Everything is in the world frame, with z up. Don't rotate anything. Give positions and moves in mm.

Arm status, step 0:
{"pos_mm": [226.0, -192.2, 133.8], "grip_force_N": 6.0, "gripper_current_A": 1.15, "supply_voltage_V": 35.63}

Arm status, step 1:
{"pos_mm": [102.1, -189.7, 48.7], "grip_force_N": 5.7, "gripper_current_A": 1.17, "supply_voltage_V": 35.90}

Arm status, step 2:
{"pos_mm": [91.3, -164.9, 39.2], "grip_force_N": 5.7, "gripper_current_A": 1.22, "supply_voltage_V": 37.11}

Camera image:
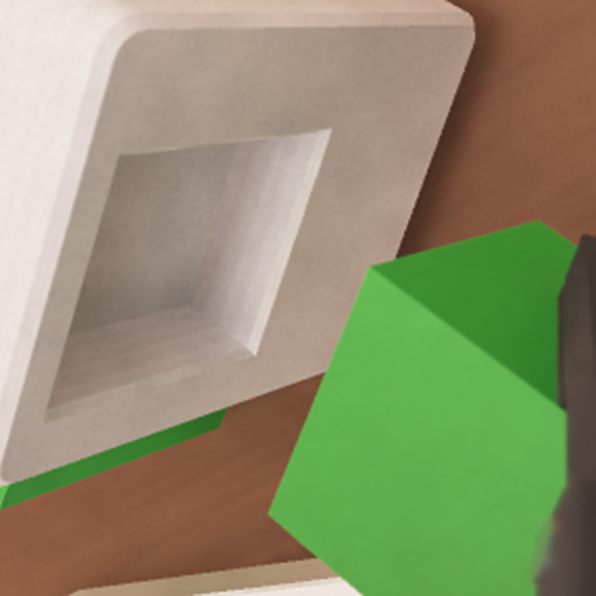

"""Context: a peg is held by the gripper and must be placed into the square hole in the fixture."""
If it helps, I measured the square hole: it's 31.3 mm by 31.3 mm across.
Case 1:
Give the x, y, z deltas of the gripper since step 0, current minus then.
[-134.7, 27.3, -94.6]
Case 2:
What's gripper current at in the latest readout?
1.22 A
